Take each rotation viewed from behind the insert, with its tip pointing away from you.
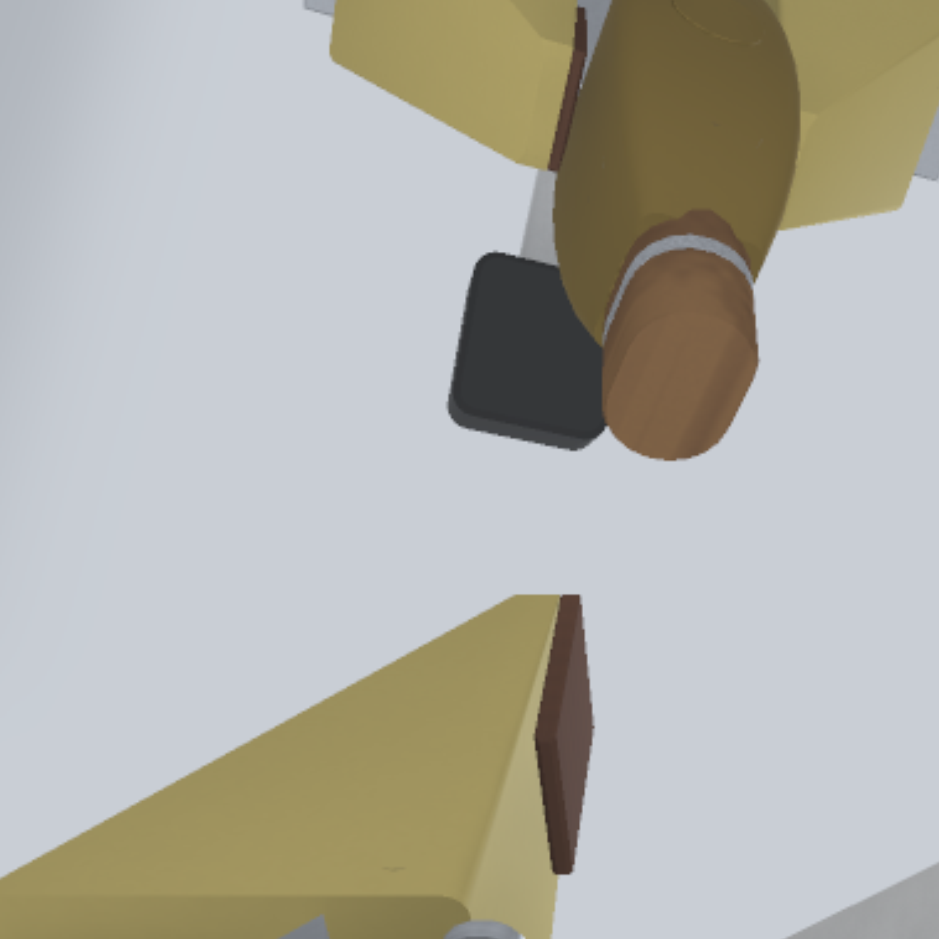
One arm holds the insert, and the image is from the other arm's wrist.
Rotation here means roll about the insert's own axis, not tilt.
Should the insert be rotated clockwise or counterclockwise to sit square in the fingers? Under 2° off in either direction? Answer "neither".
Clockwise
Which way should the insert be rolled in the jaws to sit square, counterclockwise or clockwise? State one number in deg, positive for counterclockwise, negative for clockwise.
-6
